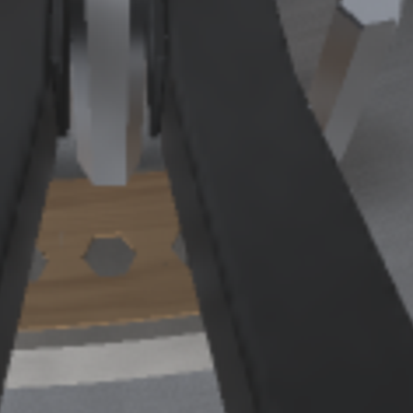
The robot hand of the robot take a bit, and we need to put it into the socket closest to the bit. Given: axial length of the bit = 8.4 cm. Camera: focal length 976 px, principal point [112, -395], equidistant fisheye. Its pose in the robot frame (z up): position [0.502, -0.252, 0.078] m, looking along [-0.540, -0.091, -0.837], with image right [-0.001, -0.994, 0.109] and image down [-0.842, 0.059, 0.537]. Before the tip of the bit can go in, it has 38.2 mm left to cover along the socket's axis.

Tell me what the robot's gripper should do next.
Twist the bit 6 deg counterclockwise, as seen from its back end. Move the bit 0.6 mm to the near side. Then slide it straight in.
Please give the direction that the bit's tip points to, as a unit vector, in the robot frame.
[-1.00, 0.00, 0.00]
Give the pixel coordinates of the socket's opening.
[109, 255]
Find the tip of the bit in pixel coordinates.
[109, 162]
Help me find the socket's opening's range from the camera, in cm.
17.4 cm
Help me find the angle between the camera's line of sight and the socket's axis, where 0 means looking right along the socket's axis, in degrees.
19 deg
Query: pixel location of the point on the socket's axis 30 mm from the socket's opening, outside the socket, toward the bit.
[109, 189]
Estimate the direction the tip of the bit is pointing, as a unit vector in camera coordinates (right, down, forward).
[0.00, 0.84, 0.54]
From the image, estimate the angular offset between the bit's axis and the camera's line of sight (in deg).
25 deg
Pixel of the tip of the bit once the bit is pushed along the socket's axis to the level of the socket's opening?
[110, 251]
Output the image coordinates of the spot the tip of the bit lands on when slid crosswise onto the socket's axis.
[109, 166]
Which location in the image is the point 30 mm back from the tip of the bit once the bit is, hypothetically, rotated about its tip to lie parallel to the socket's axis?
[108, 53]
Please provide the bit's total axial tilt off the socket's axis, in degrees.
0 deg
